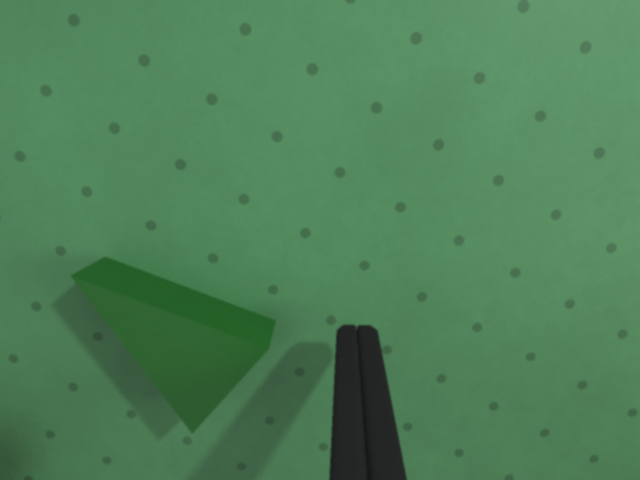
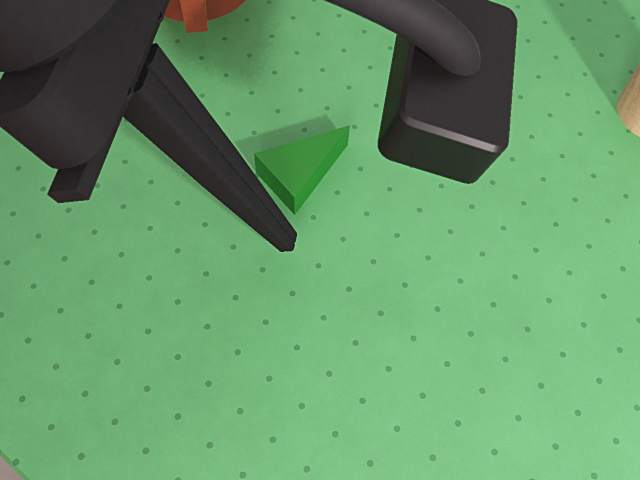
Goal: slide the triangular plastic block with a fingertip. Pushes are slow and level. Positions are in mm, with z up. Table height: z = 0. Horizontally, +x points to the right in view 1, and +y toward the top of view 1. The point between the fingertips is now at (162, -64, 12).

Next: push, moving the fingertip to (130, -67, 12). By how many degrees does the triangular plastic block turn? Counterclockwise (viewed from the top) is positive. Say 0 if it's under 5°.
0

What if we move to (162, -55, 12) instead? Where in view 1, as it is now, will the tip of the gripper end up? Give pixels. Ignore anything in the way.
(356, 300)

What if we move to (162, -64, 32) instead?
(363, 370)
